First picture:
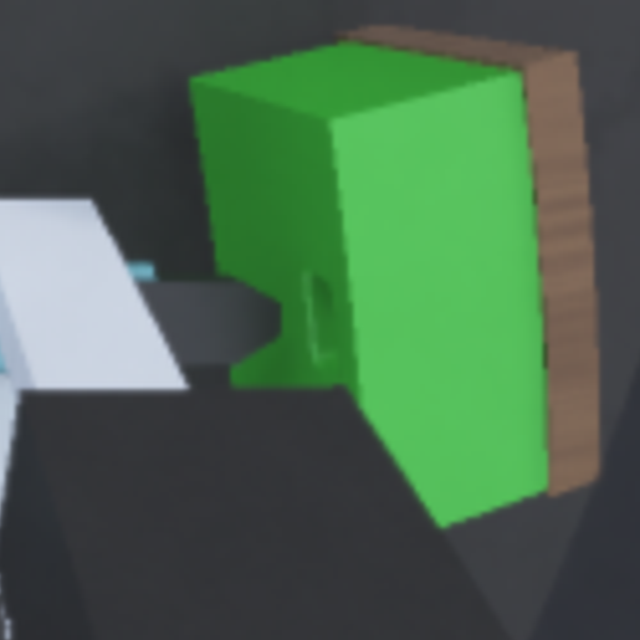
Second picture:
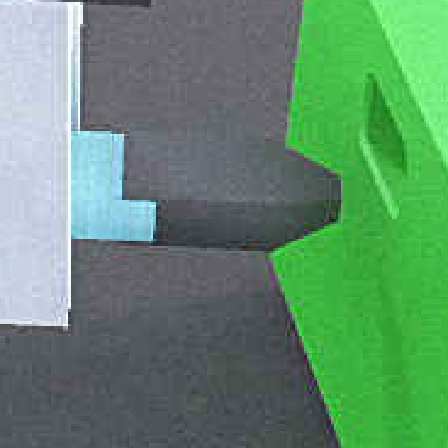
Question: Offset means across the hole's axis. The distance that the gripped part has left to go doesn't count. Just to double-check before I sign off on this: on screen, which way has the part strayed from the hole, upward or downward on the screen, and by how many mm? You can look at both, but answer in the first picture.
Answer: Upward, 2 mm

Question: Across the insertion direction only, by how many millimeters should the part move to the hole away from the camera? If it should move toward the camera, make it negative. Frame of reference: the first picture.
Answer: -5 mm

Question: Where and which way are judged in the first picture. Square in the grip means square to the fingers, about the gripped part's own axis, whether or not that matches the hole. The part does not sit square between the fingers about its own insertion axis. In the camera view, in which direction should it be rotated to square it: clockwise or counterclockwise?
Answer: Clockwise

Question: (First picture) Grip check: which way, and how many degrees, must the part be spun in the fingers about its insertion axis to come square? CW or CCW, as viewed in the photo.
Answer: CW 20°

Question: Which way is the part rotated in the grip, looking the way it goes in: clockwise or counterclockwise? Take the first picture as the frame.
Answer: counterclockwise

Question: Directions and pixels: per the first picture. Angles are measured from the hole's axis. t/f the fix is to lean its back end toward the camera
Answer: false

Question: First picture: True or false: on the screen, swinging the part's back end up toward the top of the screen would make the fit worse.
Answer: True

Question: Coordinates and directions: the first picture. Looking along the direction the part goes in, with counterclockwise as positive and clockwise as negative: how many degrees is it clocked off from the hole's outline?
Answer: 5°
